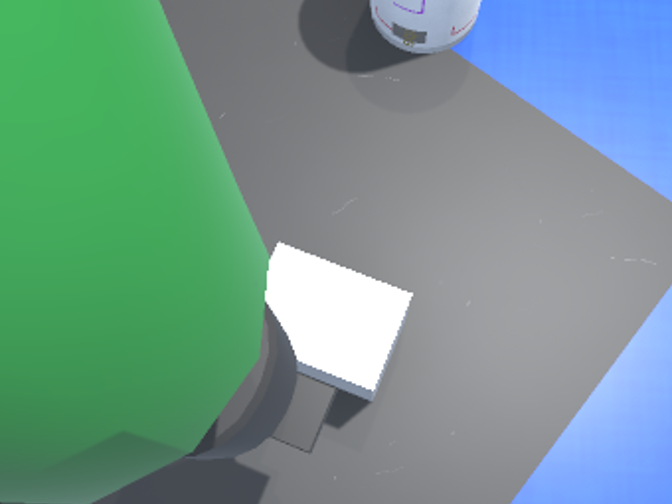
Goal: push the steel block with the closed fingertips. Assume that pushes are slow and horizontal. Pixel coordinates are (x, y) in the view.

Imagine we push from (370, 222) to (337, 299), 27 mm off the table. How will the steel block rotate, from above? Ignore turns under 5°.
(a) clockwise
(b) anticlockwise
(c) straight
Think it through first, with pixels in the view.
In the view, it goes mostly down.
The center of mass is at (328, 326).
The push's line passes through the center of mass.
Pushing down, through the center of mass, slides it with almost no turn.
Answer: c
